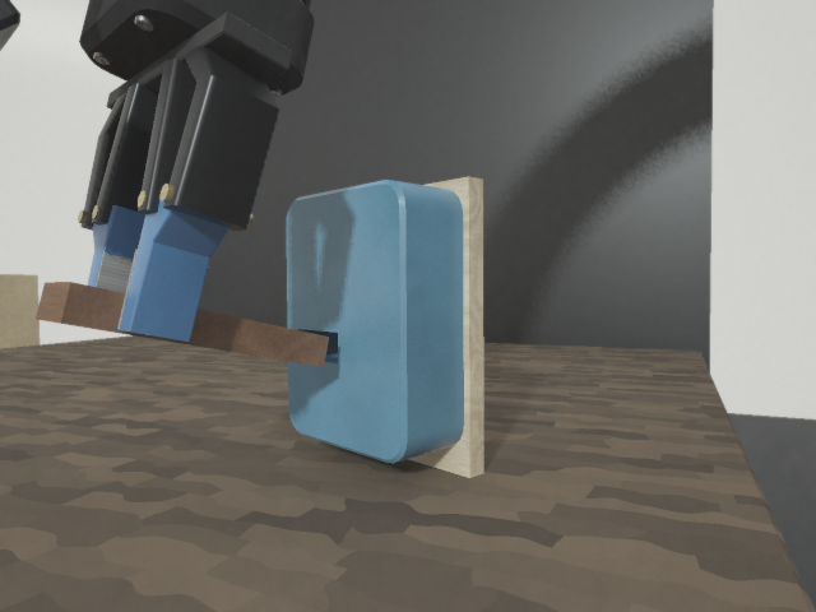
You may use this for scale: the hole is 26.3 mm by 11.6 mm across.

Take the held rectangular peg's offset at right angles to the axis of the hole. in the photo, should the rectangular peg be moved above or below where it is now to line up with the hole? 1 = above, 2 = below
1

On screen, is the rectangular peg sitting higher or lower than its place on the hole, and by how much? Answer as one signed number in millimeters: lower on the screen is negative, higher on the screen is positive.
-1.0 mm

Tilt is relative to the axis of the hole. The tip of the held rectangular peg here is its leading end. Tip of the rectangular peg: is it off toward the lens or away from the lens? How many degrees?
Away from the lens, 3°

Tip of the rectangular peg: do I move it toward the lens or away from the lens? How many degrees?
Toward the lens, 3°

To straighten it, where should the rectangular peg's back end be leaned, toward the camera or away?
It should be leaned away from the camera.

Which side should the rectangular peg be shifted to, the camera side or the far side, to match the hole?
The far side, 7.0 mm.

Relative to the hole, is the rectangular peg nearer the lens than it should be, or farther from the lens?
Nearer

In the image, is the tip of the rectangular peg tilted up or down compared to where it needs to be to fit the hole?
down
